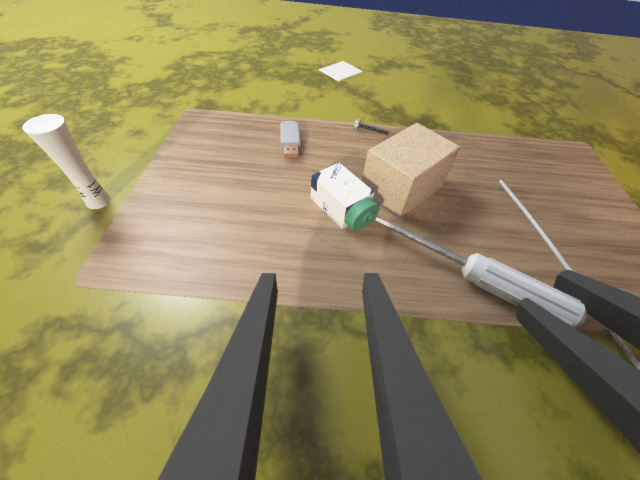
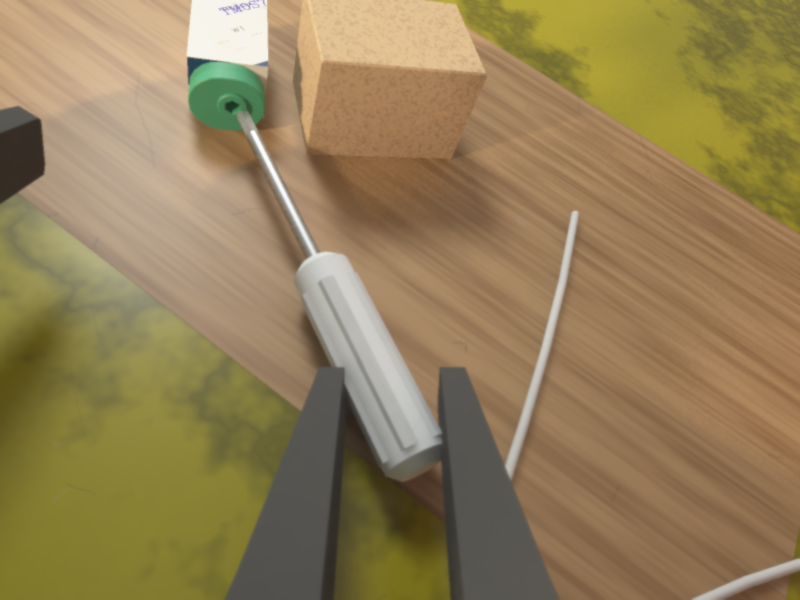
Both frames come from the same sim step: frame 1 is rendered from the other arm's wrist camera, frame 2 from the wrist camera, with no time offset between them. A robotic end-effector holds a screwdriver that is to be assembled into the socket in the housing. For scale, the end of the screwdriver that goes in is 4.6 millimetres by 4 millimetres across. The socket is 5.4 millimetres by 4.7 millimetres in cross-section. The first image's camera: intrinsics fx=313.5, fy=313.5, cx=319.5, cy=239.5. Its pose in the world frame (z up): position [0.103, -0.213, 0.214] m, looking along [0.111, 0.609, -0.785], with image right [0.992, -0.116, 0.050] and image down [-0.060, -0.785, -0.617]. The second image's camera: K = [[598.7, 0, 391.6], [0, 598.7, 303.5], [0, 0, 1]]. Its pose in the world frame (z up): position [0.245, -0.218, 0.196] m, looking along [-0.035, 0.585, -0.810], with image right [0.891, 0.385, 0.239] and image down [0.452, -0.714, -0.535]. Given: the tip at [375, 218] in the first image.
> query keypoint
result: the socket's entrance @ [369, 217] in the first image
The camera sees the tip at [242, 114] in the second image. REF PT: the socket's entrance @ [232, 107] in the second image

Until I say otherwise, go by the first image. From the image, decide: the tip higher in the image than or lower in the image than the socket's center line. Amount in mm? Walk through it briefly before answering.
Tip at [375, 218], socket at [369, 217]
Gap along the axis ≈ 3.0 mm
Pushed straight in, it lands at [372, 215]
Its miss has a component of 3.8 px up in the image
Scale that way ≈ 1.48 px/mm
Offset = 3.8 / 1.48 = 2.6 mm
Answer: 2.6 mm higher

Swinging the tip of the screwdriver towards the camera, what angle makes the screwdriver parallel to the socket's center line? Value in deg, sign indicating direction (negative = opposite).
-13

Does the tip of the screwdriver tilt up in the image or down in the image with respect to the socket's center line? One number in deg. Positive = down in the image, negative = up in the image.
+15

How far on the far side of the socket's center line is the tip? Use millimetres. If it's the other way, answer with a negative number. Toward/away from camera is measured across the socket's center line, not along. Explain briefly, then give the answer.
The first image: tip at [375, 218], socket at [369, 217]
The second image: tip at [242, 114], socket at [232, 107]
Let g be the gap along the axis, d the offset away from the first image's camera, and s the offset downward in the first image
s ≈ -2.5 mm
In the first image it looks 3.6 mm out along the axis: 0.91 g + 0.41 d = 3.6
In the second image it looks 3.2 mm across the axis (right is positive): 0.61 d - 0.79 s = 3.2
Solving: g = 3.1 mm, d = 2.0 mm
Answer: +2.0

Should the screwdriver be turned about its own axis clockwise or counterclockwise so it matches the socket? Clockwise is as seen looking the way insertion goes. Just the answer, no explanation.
Clockwise
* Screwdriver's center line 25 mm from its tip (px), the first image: [409, 235]
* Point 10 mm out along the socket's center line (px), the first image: [379, 226]
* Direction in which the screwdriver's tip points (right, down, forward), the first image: [-0.84, -0.46, 0.29]
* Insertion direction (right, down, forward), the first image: [-0.60, -0.65, 0.47]
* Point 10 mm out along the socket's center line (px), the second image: [231, 128]
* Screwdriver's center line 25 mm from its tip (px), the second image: [269, 169]
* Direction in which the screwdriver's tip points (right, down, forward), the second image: [-0.44, -0.81, 0.39]
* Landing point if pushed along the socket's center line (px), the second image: [242, 108]
